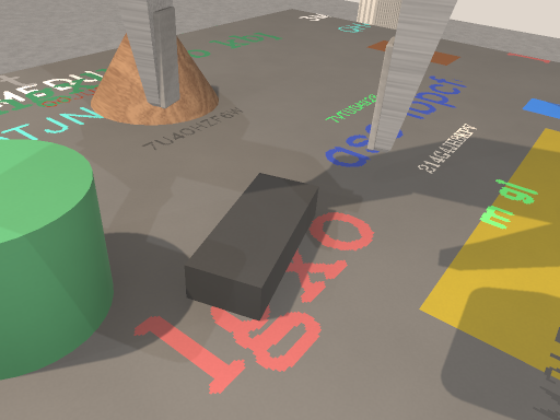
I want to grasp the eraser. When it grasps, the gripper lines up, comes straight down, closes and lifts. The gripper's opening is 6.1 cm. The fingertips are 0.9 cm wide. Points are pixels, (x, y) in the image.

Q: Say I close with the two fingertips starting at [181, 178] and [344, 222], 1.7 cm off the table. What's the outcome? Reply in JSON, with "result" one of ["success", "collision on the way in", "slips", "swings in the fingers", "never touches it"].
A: {"result": "never touches it"}
